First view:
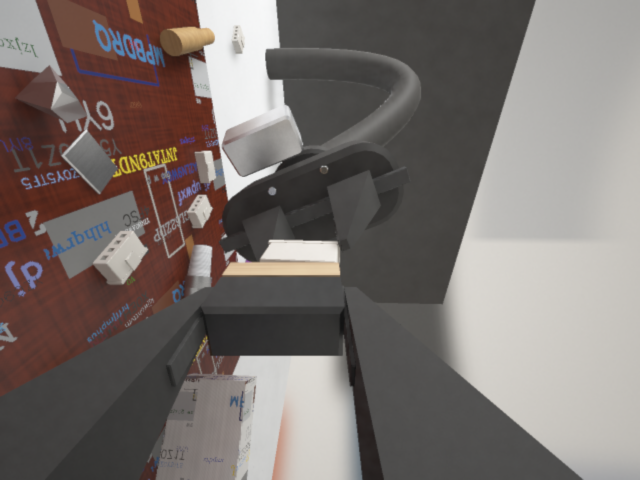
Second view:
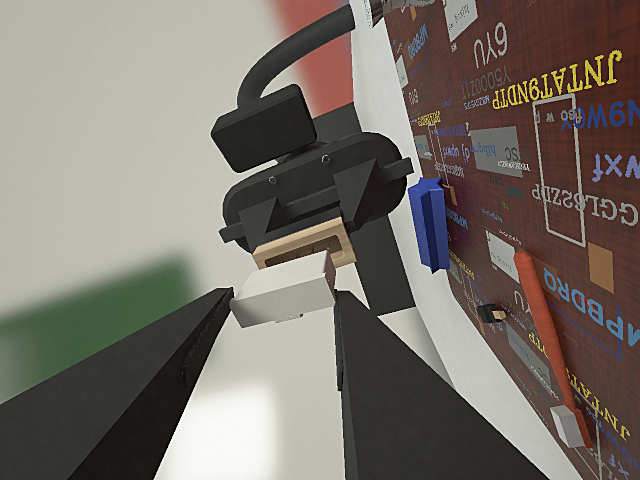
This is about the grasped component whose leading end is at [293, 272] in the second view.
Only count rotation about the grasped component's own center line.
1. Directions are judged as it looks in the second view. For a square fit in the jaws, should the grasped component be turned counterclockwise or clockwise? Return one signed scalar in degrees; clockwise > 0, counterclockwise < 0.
21.3
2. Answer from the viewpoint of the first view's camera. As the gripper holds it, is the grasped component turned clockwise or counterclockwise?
Clockwise
